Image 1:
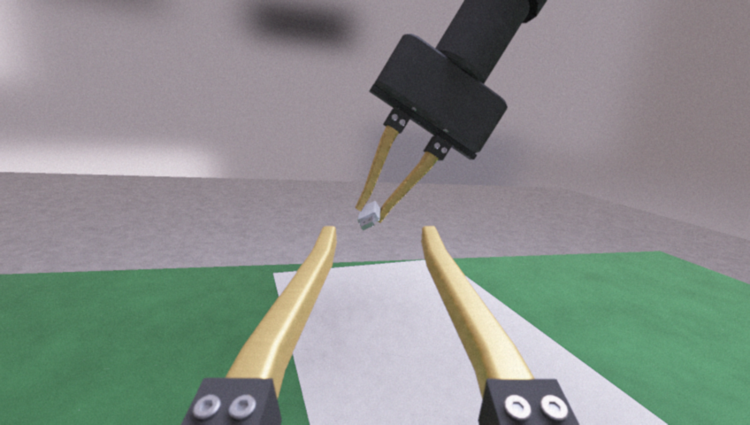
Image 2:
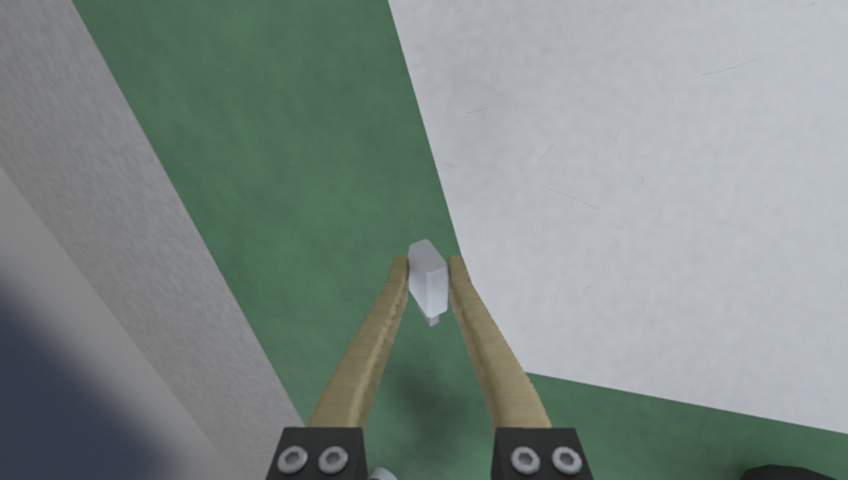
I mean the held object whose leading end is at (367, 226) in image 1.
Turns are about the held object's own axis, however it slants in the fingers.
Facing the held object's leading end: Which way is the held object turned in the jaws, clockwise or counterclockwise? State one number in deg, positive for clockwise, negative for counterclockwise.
29
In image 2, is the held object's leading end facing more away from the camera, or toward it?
Away
